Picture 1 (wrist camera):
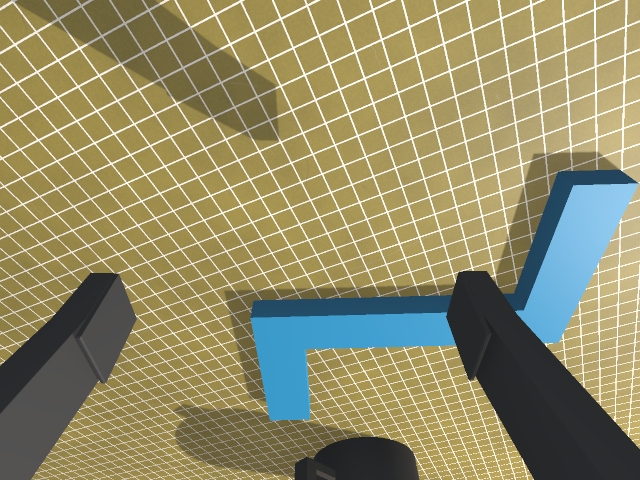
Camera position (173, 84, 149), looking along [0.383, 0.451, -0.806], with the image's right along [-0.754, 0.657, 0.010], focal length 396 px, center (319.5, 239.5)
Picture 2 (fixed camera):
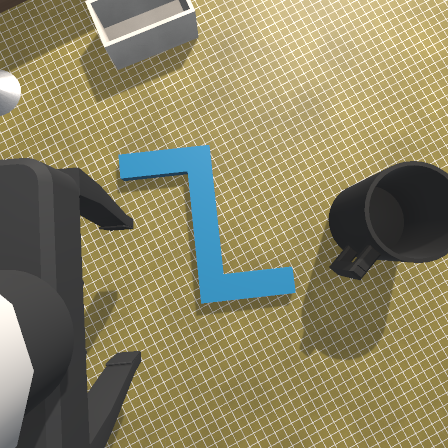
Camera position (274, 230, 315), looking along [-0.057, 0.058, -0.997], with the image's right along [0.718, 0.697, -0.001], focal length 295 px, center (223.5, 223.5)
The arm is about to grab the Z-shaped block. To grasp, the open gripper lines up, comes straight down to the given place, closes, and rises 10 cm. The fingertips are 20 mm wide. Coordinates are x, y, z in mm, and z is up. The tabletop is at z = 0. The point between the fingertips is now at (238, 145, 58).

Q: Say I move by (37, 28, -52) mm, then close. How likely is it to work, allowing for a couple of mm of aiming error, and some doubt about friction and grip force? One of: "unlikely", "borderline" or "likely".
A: unlikely
